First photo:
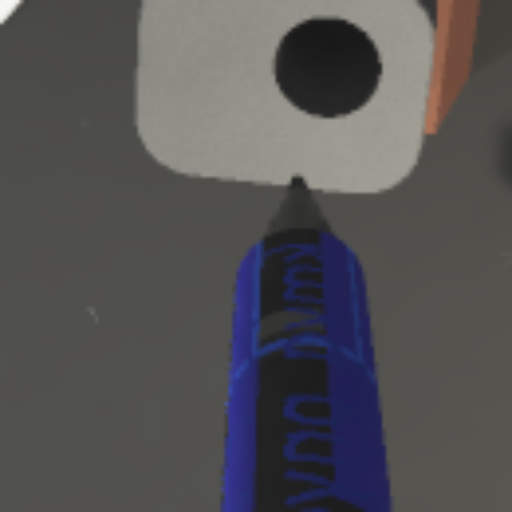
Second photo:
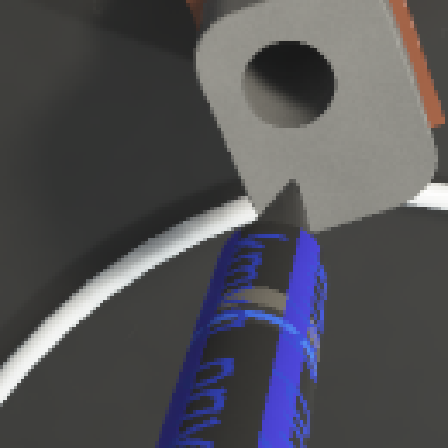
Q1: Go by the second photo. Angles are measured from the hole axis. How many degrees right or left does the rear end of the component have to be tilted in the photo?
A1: 5.0° right.
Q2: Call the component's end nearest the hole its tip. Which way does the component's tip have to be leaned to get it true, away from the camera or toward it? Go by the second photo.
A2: Toward
